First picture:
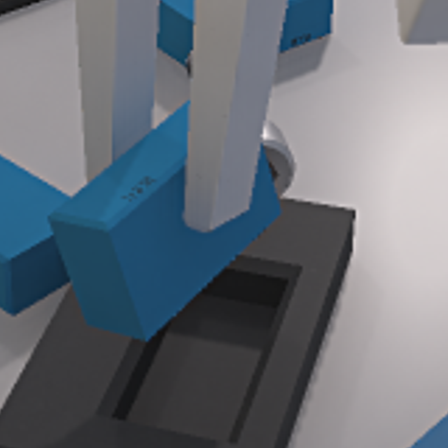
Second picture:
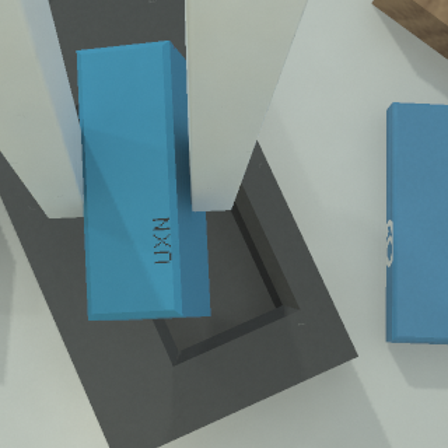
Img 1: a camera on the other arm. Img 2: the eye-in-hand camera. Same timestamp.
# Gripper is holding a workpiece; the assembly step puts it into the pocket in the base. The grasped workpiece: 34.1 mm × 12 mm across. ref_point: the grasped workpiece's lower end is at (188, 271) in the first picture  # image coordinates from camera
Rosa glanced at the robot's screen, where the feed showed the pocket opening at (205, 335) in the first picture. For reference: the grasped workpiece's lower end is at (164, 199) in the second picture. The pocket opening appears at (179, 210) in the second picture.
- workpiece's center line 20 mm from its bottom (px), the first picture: (152, 160)
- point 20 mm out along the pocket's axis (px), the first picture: (206, 232)
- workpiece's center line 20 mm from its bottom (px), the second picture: (128, 181)
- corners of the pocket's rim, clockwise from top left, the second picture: (75, 118), (178, 75), (284, 303), (179, 350)
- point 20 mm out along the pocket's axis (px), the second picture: (186, 178)
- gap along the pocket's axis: 12 mm
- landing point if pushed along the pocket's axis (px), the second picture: (161, 216)
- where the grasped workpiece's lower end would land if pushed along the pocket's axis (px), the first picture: (187, 331)

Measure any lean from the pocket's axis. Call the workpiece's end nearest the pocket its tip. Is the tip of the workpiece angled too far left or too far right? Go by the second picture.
Too far right

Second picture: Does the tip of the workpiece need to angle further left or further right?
Further left

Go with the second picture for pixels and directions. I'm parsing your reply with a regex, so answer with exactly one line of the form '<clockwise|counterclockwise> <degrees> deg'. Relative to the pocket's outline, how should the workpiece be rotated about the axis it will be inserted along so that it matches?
counterclockwise 21.9 deg

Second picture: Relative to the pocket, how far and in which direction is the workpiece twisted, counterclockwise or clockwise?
It's twisted 21.9° clockwise.

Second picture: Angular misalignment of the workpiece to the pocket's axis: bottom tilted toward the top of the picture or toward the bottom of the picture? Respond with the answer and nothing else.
up

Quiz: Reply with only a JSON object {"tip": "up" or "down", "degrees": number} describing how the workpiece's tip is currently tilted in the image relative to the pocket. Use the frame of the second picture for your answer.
{"tip": "up", "degrees": 6.1}

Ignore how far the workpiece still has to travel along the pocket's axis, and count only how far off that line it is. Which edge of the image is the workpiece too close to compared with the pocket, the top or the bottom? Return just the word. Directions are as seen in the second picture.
bottom

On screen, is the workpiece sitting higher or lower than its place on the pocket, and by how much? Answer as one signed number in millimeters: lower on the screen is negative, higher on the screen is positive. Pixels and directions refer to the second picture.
-1 mm

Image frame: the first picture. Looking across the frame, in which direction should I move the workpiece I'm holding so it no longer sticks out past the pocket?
To the right.

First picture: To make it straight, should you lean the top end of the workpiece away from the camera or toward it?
toward
